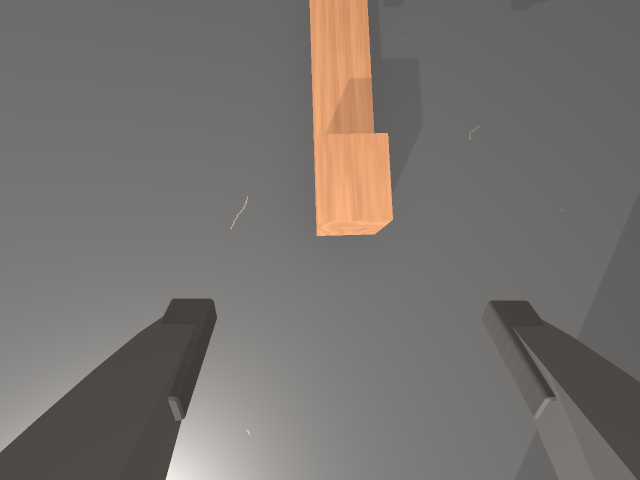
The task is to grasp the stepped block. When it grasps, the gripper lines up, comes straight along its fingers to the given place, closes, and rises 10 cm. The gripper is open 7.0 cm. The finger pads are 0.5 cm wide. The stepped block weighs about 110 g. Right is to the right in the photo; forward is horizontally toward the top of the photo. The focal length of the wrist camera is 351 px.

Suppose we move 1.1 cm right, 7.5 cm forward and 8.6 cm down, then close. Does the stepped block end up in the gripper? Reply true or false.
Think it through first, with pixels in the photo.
Open fingertips: (285, 153) and (417, 155)
Their height above the table: 5.4 cm
Way in: clear.
The fingers overlap it by 0.3 cm from their tips.
Width at the pads: 3.8 cm
Once gripped, the pads press on it head-on.
Weight: about 110 g
Center of mass: (344, 135)
The pads can hold that.
Answer: true
